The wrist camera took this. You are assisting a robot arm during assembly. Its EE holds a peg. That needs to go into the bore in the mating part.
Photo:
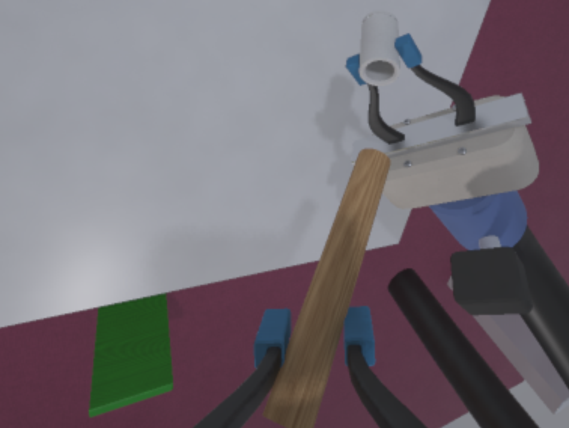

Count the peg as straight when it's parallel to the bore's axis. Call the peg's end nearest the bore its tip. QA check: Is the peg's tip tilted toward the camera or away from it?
The tip is tilted 4° away from the camera.
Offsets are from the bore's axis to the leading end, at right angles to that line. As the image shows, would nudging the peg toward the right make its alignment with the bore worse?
No
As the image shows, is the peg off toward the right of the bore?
No
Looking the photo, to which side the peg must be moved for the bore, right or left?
Right
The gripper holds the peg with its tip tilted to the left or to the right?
The tip is tilted to the right.
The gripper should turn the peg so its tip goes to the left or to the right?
So the tip goes to the left.
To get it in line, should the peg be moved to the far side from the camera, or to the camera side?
To the far side from the camera, 3.7 mm.
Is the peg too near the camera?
Yes
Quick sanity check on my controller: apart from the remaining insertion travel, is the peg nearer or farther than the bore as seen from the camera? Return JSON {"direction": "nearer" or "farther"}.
{"direction": "nearer"}
